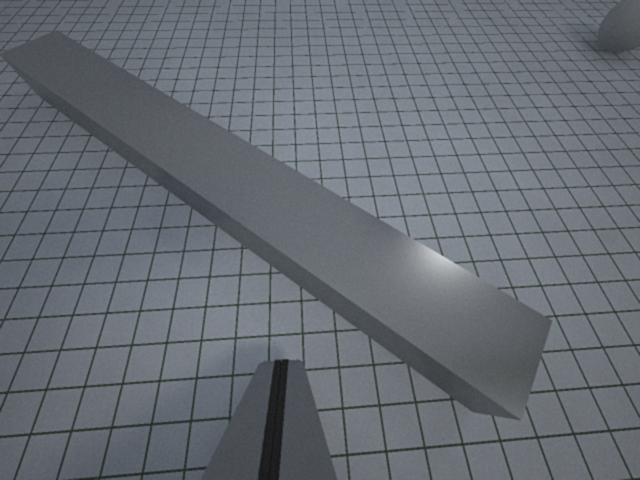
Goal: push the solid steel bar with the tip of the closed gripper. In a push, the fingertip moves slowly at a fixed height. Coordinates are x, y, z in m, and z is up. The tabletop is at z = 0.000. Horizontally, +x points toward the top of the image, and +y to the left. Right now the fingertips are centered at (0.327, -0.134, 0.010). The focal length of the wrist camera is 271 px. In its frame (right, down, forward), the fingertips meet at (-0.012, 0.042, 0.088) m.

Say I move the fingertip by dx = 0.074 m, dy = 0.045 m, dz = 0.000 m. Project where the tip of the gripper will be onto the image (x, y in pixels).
(192, 186)

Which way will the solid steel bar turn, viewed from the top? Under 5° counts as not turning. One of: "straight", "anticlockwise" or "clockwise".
straight

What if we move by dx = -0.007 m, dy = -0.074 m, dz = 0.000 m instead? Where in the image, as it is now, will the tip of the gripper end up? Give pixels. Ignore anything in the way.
(516, 395)
